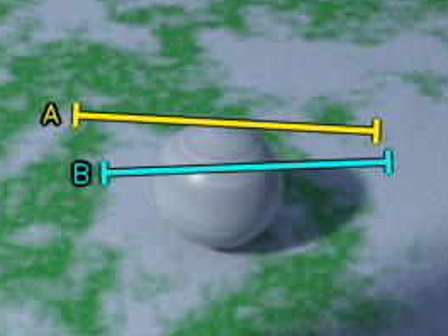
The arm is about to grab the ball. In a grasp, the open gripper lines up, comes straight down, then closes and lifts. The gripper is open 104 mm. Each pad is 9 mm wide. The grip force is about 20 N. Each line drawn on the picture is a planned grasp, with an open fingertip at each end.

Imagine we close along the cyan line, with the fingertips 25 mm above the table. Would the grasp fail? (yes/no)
no
